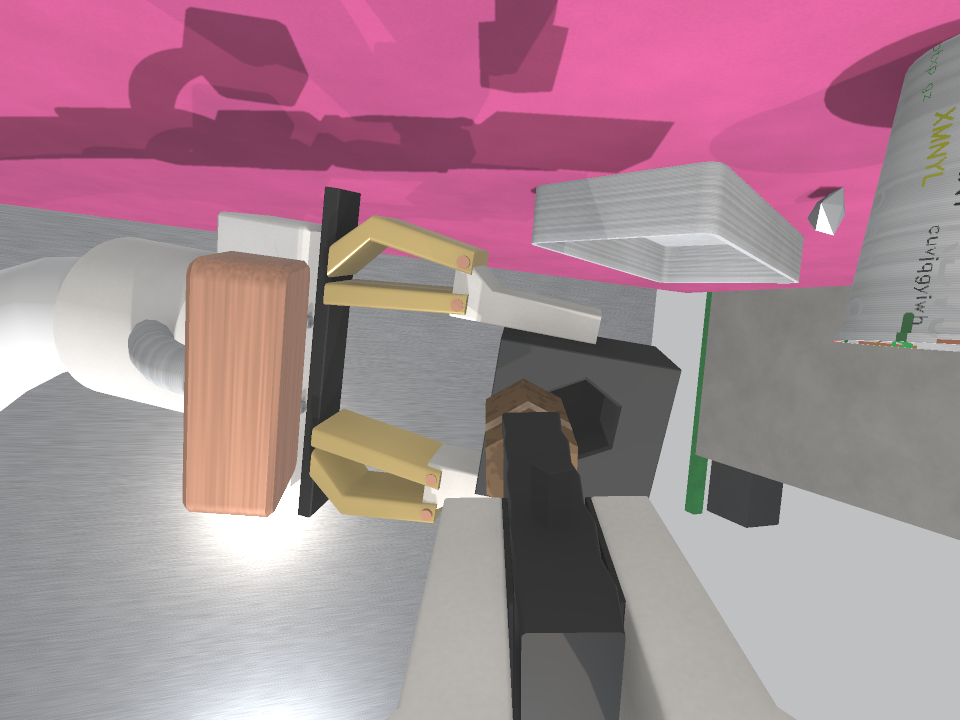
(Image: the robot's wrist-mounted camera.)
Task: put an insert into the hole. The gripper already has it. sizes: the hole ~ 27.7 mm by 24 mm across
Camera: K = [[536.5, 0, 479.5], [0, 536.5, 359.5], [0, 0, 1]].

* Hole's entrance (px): [577, 420]
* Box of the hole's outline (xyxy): [538, 382, 617, 457]
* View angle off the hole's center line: 20°
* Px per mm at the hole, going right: 3.1
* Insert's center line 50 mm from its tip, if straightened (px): [518, 502]
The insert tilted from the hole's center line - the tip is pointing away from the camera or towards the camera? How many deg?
Towards, 5°
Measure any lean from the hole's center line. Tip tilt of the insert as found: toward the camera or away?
As found, the tip is tilted 5° toward the camera.
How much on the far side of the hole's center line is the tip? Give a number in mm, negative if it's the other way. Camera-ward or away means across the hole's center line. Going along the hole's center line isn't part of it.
-12
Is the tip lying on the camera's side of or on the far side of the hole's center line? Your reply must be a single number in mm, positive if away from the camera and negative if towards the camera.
-12
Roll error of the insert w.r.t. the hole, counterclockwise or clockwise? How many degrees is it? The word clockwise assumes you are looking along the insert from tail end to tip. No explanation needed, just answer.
Counterclockwise, 10°
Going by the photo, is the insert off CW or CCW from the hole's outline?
It's off 10° CCW.
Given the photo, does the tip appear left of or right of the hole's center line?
Left
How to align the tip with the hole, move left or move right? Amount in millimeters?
Right, 16 mm
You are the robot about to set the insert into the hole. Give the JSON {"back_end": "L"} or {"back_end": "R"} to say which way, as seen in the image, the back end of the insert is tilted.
{"back_end": "R"}
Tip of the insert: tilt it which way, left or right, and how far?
4° to the right
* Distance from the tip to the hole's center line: 20 mm
